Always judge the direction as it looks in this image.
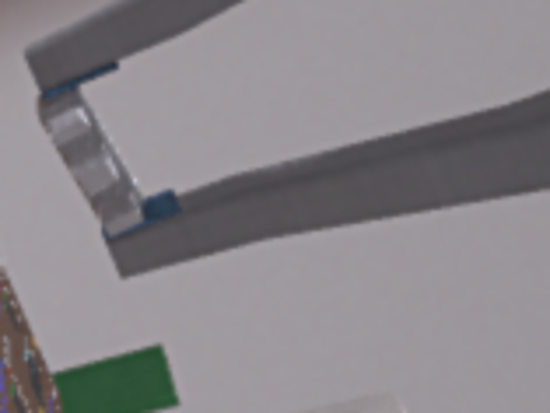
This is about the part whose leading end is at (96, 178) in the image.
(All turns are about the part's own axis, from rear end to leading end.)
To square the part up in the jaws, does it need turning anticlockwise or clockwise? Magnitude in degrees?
6° clockwise
